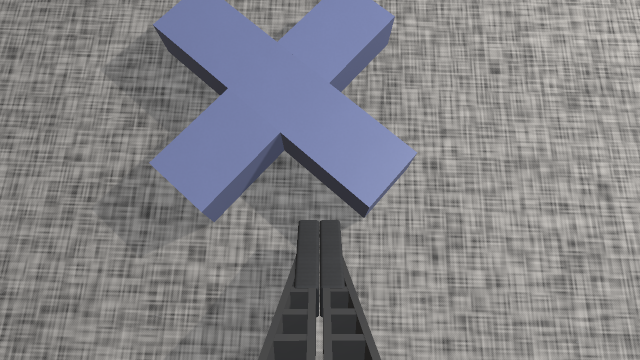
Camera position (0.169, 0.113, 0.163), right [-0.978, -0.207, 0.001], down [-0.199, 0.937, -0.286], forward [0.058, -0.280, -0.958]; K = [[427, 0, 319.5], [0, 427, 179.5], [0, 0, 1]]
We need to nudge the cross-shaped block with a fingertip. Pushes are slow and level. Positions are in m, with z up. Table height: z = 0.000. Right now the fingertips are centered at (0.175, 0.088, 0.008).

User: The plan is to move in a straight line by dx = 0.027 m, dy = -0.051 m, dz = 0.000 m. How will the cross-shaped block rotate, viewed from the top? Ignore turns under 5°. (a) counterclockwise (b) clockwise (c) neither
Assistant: c
